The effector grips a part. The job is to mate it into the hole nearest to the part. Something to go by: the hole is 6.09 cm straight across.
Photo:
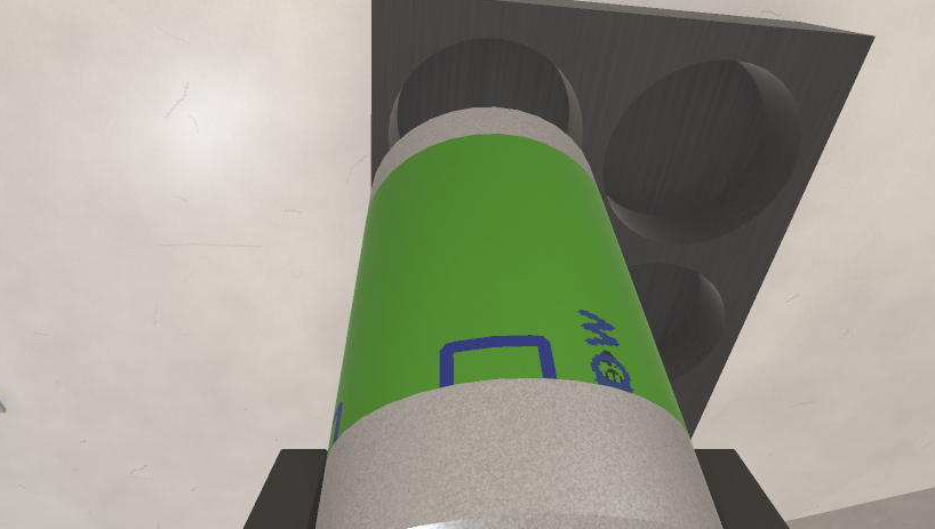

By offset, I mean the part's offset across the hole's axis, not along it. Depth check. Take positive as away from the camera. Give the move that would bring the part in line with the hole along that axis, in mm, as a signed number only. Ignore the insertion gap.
-7
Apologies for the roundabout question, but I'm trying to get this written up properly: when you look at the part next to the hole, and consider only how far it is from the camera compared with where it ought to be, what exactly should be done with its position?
Move it closer to the camera
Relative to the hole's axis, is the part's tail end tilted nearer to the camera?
no
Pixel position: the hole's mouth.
(485, 142)
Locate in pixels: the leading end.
(481, 204)
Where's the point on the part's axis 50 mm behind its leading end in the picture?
(495, 358)
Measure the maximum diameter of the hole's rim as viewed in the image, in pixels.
195 px
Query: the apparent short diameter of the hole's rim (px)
188 px
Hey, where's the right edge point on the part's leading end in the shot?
(584, 193)
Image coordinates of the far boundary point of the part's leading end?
(488, 274)
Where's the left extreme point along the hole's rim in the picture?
(390, 151)
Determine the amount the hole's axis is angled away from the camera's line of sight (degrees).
17.8°
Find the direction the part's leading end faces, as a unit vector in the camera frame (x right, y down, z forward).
[-0.02, -0.69, 0.72]
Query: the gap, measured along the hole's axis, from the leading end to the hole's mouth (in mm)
31 mm
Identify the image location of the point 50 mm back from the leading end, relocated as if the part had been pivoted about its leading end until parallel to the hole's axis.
(489, 315)
